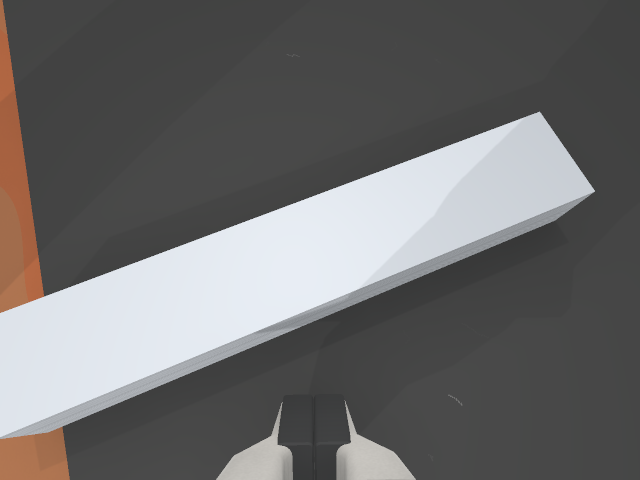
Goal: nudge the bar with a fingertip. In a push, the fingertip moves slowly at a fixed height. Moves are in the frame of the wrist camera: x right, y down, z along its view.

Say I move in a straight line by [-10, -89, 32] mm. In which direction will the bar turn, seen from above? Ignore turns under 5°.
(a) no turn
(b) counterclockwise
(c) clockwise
c

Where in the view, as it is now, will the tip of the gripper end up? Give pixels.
[290, 180]
